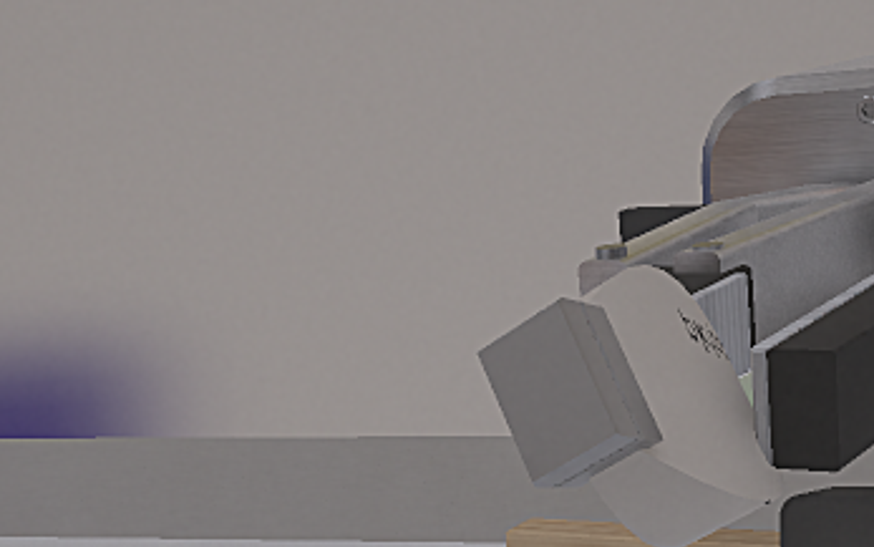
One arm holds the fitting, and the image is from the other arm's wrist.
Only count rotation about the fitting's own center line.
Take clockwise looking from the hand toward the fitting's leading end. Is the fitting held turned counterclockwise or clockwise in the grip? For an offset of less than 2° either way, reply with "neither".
Clockwise
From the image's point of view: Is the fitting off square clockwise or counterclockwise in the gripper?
Counterclockwise
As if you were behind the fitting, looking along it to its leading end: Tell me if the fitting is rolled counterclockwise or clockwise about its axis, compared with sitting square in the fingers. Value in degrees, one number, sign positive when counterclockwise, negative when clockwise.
-31
